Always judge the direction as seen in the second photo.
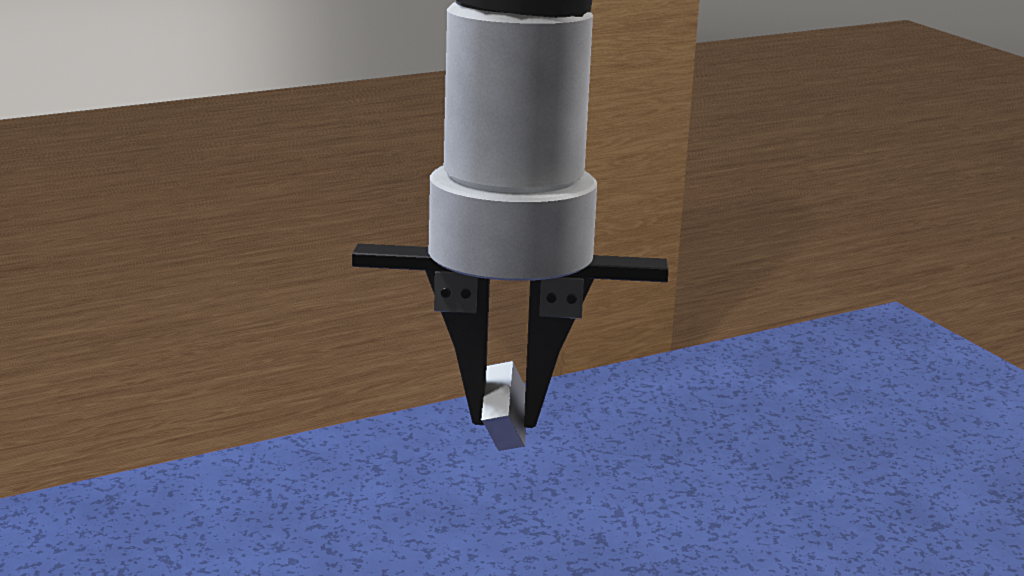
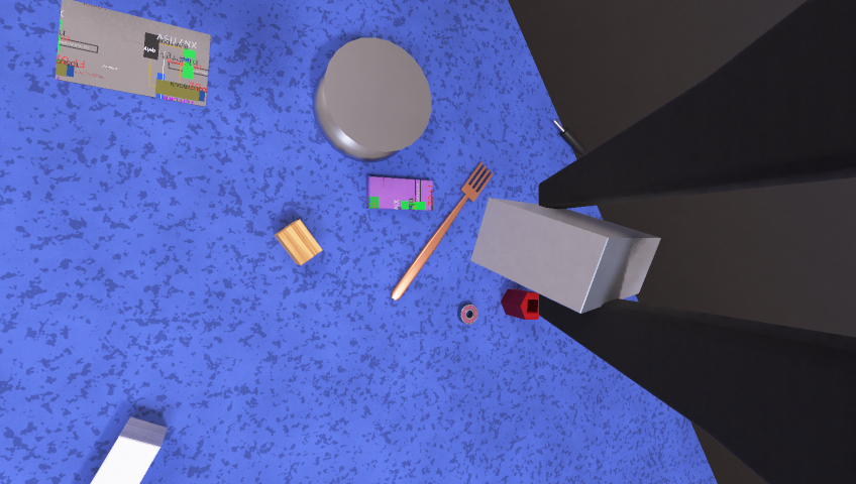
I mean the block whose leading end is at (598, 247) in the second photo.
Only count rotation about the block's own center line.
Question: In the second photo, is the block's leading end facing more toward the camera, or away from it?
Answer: Away

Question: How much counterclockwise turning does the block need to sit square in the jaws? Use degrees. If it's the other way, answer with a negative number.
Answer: 20
